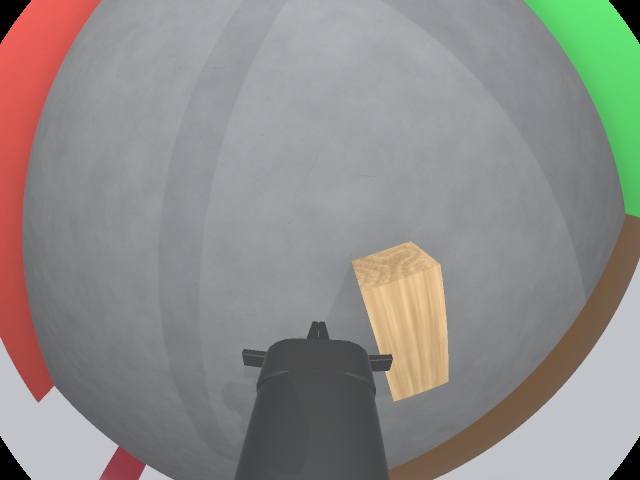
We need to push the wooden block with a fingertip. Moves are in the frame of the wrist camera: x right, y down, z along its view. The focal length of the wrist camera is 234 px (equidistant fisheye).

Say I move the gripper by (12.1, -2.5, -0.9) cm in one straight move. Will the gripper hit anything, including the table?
Yes

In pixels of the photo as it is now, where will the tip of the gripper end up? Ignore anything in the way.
(452, 292)

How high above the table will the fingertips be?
3.6 cm

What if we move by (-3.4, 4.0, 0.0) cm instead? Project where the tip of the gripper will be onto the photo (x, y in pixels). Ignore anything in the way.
(281, 361)
